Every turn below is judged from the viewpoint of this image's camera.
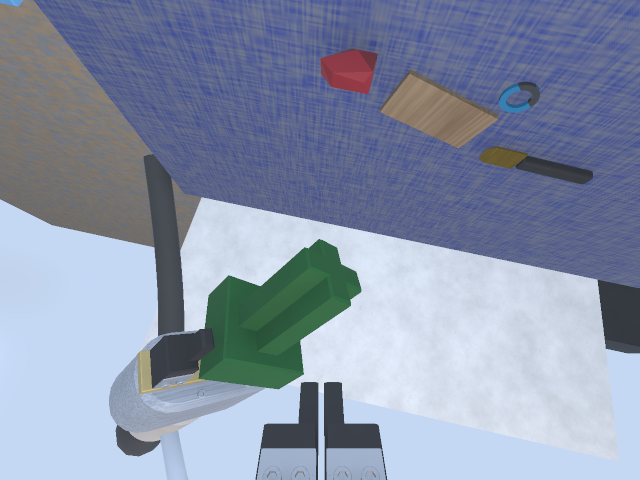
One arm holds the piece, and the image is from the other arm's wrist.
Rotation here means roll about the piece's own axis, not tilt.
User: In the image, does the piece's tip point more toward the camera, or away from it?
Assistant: toward
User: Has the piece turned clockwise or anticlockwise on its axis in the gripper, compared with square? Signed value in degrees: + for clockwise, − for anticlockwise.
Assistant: 16
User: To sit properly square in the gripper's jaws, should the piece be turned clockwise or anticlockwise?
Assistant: anticlockwise
